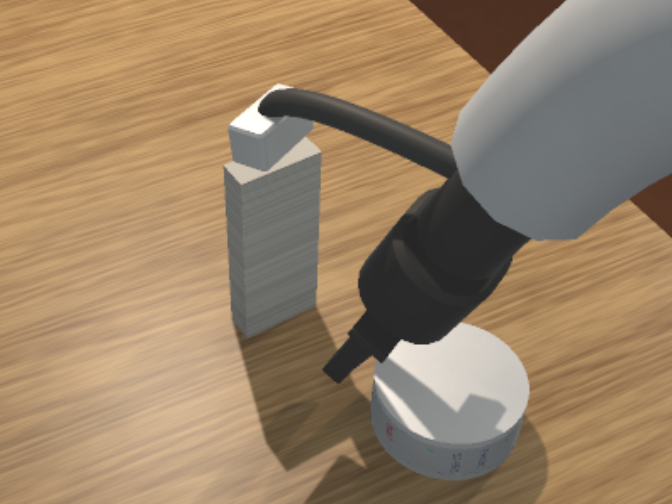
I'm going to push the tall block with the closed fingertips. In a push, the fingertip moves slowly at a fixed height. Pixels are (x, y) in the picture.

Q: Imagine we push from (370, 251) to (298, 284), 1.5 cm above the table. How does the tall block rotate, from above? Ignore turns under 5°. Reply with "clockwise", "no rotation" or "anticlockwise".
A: no rotation
